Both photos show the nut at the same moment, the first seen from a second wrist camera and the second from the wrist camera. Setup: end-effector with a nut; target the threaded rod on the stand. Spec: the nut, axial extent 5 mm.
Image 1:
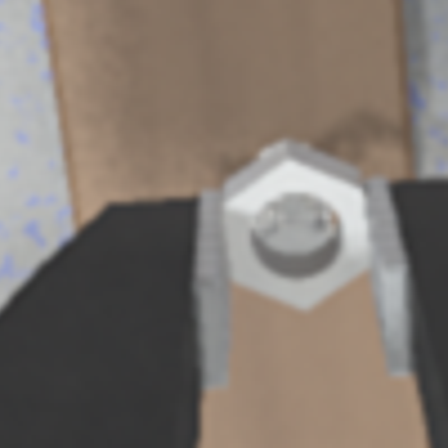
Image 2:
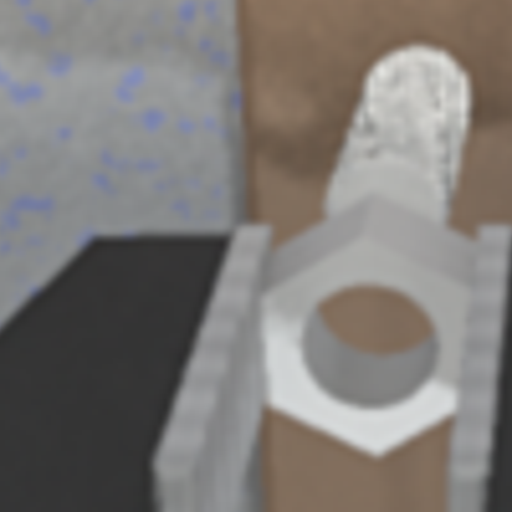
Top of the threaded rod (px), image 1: (295, 260)
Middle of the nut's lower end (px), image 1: (295, 211)
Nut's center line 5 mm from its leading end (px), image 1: (297, 235)
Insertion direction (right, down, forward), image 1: [0.05, -0.38, 0.92]
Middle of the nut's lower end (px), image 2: (381, 295)
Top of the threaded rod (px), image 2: (385, 214)
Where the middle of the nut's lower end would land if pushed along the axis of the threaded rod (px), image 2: (382, 291)
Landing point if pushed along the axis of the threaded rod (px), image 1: (295, 209)
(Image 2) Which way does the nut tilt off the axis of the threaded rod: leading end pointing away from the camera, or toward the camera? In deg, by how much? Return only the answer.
Toward, 3°
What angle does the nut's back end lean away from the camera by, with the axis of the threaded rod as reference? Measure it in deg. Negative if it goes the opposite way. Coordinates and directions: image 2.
3
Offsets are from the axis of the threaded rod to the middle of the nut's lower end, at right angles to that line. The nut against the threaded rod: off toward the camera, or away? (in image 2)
away
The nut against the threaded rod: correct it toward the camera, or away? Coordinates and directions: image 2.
toward the camera
